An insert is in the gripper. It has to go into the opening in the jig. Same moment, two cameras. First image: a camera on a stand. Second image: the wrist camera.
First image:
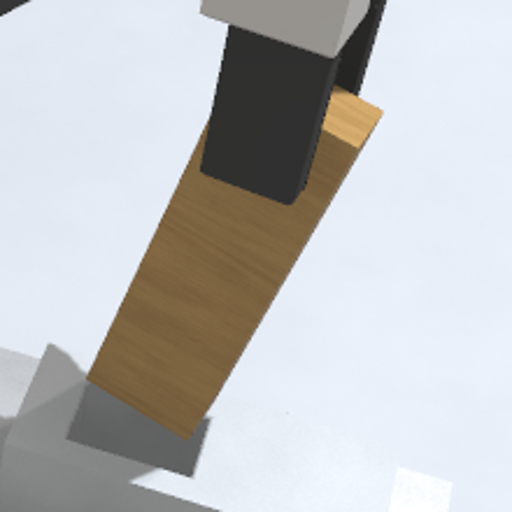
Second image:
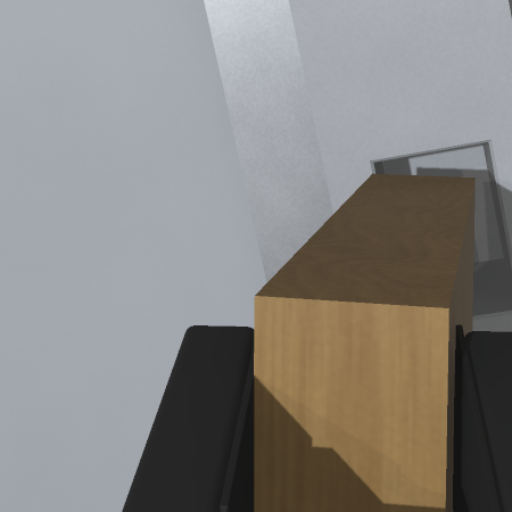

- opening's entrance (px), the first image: [139, 427]
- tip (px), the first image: [150, 390]
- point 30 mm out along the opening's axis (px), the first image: [158, 355]
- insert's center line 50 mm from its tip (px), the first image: [219, 261]
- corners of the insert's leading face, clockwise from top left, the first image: [115, 341], [214, 401], [187, 441], [85, 379]
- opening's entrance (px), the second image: [446, 237]
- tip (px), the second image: [421, 258]
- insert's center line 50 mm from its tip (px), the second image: [397, 325]
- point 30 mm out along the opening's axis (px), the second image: [455, 292]
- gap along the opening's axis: 10 mm
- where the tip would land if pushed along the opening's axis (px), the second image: [420, 241]
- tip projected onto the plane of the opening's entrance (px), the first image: [144, 414]

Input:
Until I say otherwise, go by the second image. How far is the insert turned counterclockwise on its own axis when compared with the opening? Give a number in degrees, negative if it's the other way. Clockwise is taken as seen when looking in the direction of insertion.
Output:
-11

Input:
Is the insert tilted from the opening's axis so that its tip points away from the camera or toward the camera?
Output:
away

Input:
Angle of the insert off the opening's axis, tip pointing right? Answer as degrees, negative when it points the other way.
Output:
5

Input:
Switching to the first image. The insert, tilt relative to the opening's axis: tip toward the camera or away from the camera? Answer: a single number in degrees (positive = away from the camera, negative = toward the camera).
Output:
-4

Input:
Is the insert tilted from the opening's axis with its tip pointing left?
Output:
yes

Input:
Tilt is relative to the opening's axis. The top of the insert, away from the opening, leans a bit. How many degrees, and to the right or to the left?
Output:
10° to the right
